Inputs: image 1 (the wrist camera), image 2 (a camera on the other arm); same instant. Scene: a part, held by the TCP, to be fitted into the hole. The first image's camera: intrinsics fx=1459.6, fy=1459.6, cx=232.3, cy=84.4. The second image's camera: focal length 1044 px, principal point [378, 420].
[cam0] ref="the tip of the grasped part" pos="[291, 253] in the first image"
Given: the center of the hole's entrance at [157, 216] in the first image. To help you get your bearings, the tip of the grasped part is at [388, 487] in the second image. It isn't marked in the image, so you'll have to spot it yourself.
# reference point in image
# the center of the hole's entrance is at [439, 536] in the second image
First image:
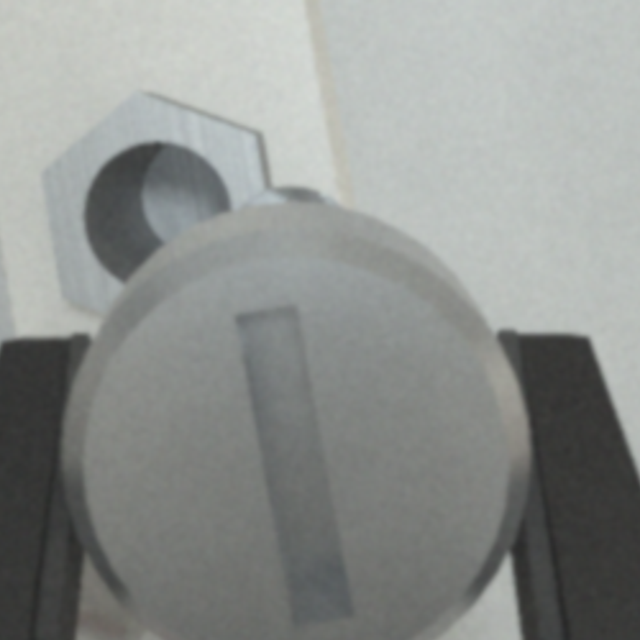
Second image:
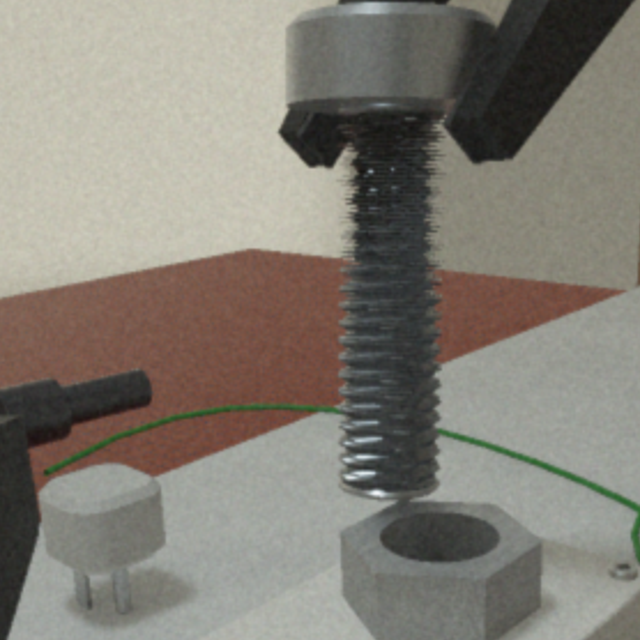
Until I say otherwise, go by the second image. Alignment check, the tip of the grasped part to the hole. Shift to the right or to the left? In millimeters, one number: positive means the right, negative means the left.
9.3
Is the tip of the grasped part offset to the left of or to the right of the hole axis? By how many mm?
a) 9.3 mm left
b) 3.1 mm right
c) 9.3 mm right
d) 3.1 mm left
a
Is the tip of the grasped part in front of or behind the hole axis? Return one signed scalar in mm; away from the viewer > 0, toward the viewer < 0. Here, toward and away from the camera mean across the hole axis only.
17.3
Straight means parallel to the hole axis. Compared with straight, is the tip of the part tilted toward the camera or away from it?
The tip is tilted 7° toward the camera.
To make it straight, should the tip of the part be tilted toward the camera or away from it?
The tip should be tilted 7° away from the camera.
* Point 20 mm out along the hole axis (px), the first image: [132, 228]
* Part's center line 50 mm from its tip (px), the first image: [293, 350]
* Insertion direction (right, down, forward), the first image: [0.11, 0.01, 0.99]
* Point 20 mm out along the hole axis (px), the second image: [439, 428]
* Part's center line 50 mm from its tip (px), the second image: [391, 222]
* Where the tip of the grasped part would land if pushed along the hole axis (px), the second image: [388, 498]
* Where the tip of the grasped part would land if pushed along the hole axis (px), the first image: [292, 252]
